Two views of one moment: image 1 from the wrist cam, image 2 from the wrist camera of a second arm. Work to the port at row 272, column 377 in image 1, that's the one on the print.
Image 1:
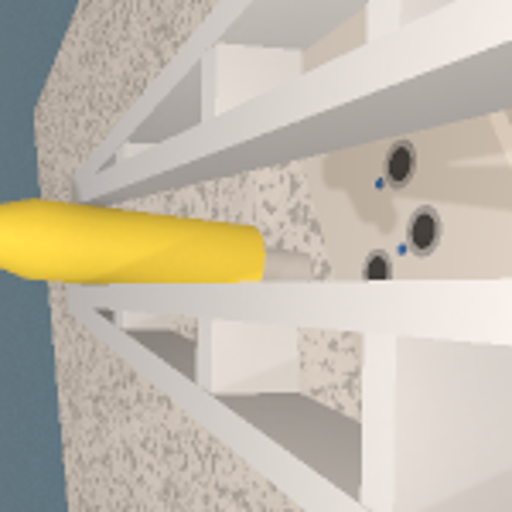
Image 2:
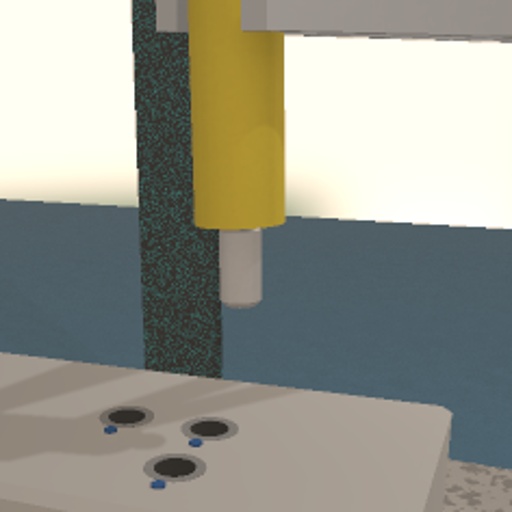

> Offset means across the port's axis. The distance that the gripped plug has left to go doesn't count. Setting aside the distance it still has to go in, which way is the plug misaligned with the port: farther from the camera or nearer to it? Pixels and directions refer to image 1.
Nearer

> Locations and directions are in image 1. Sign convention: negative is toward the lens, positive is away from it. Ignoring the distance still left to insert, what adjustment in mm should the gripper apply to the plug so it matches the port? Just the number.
11.5

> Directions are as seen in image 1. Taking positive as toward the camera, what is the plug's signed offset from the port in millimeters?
+11.5 mm

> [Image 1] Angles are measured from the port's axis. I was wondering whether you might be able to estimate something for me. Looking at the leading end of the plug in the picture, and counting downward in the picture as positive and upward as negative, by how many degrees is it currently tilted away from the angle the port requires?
+3°

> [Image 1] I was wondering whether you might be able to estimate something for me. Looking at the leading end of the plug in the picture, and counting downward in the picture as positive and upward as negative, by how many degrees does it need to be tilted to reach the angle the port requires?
-3°
